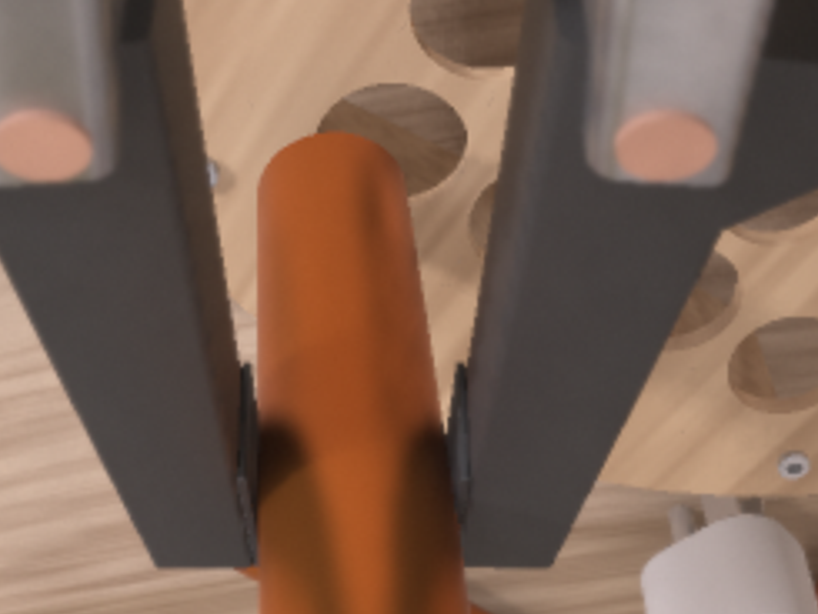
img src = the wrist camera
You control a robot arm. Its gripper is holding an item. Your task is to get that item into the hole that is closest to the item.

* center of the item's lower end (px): [331, 195]
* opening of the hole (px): [391, 149]
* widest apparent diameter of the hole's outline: 156 px
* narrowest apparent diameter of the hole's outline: 129 px
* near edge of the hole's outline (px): [392, 83]
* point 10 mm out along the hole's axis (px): [393, 196]
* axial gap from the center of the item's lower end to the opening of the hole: 0.009 m
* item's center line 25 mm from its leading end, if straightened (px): [328, 340]
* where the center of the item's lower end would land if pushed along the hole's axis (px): [333, 151]

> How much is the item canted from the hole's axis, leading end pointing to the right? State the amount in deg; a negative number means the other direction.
-3

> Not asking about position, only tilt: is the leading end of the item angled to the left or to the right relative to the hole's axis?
left

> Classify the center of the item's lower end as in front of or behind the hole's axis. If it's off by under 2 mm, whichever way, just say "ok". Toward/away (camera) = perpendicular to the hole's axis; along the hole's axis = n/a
ok

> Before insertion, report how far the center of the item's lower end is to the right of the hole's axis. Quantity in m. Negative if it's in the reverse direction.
-0.007
